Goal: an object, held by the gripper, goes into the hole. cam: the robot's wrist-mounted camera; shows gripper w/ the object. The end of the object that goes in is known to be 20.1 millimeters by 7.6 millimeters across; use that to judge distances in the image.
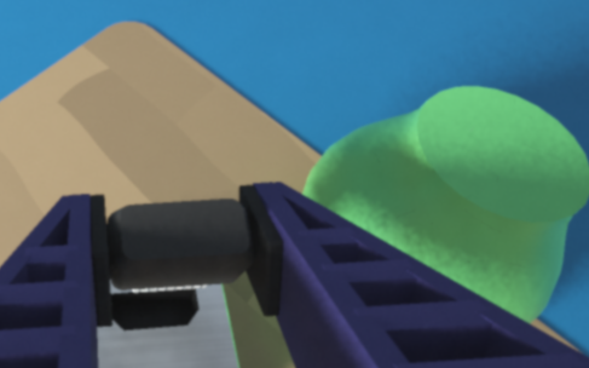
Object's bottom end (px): [167, 269]
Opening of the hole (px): [153, 308]
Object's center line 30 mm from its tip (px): [182, 231]
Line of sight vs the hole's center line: 14°
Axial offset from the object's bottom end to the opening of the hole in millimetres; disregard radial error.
Unclear when looking along the axis: about 15 to 29 mm. A look from the side would help.
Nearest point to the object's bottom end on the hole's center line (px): [155, 282]
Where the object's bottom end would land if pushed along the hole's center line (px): [163, 297]
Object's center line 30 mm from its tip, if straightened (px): [175, 208]
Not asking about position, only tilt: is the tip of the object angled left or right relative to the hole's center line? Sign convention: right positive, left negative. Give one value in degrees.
-1
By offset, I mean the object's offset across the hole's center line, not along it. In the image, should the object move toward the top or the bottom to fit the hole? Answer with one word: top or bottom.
bottom
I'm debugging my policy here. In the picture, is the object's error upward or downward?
Upward
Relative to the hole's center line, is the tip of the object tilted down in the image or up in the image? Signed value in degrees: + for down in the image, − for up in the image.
-7
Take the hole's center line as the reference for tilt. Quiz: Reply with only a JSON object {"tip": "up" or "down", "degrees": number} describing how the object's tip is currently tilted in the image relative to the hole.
{"tip": "up", "degrees": 7}
